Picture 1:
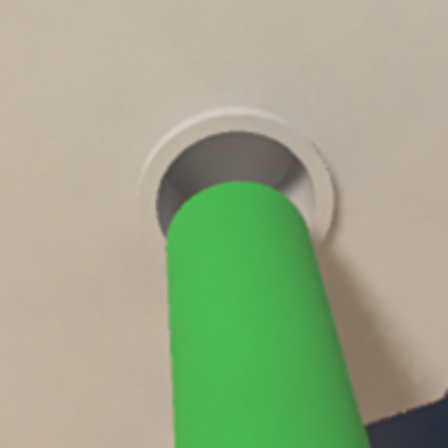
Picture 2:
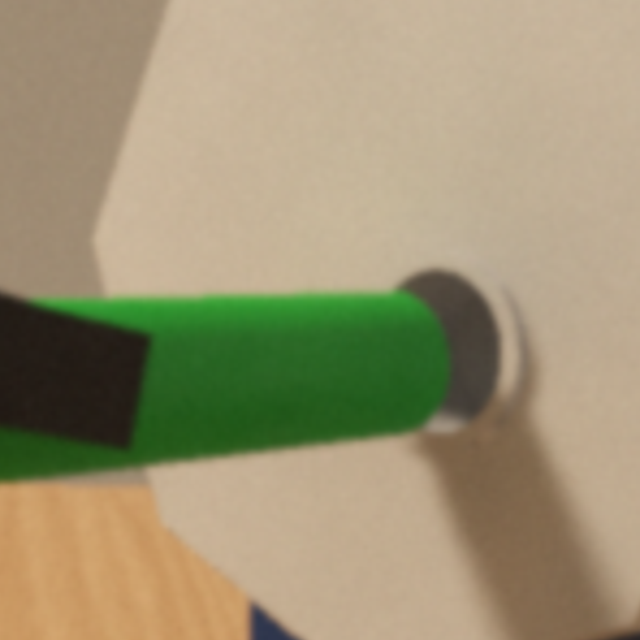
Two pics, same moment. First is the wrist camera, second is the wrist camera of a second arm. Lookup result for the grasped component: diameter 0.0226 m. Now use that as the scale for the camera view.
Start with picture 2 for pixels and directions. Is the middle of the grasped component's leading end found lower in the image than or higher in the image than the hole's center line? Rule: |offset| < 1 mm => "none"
Lower

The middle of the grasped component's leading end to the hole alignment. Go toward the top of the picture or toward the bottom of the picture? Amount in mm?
Up, 1.5 mm

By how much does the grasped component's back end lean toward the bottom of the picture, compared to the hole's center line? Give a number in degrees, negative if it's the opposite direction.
0

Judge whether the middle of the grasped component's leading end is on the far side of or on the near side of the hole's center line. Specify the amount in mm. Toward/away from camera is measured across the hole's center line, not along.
Far side, 0.7 mm

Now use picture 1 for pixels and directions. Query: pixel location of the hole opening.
(235, 204)

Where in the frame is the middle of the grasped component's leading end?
(237, 243)

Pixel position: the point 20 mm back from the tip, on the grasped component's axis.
(250, 322)

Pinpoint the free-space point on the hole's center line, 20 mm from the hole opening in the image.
(247, 275)

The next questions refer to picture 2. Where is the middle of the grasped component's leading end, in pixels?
(397, 363)

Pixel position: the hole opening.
(436, 351)

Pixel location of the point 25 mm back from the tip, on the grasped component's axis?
(287, 371)

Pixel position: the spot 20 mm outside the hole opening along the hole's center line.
(353, 356)

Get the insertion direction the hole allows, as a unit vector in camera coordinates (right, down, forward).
[0.57, -0.03, 0.82]

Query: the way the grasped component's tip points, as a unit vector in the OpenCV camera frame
[0.57, -0.03, 0.82]

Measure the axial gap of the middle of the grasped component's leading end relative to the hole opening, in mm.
9.0 mm

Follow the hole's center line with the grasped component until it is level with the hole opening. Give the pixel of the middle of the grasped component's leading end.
(433, 360)

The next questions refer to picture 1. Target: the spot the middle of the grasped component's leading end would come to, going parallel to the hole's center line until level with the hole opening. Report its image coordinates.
(232, 213)
